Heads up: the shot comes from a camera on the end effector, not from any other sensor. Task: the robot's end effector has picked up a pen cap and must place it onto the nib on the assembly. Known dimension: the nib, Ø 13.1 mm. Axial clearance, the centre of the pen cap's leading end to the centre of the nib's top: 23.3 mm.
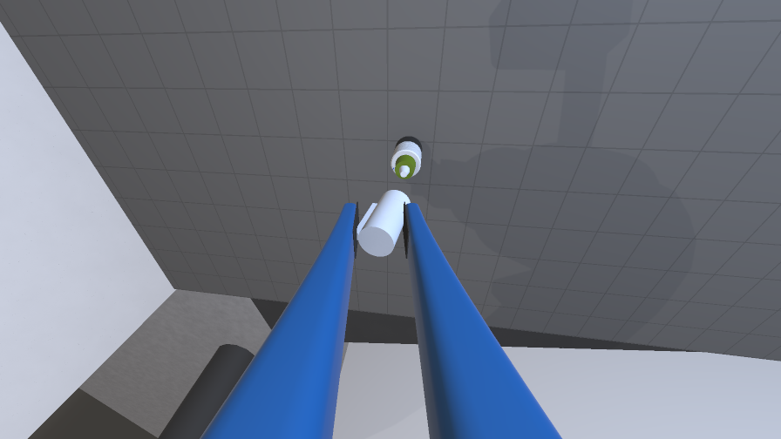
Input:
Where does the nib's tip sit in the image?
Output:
(403, 174)

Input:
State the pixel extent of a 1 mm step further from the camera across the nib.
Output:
1.6

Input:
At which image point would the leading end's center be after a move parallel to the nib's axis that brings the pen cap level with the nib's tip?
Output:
(399, 183)

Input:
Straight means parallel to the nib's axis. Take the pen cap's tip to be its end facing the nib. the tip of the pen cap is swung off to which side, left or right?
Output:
right

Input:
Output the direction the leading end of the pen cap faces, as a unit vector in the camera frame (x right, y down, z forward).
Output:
[0.30, -0.55, 0.78]

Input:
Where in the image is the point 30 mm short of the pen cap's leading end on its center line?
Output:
(378, 236)

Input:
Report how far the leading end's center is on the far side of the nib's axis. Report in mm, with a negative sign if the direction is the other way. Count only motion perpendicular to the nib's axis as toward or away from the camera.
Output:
6.6

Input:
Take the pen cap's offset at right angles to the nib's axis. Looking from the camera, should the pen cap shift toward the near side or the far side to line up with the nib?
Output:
Near side

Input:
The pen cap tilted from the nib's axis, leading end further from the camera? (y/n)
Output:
no

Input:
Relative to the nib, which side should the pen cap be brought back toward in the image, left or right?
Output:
Right

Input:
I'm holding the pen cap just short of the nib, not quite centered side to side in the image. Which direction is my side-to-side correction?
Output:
Rightward.

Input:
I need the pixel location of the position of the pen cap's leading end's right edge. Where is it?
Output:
(410, 207)

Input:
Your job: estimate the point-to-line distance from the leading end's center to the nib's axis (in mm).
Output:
6.7 mm
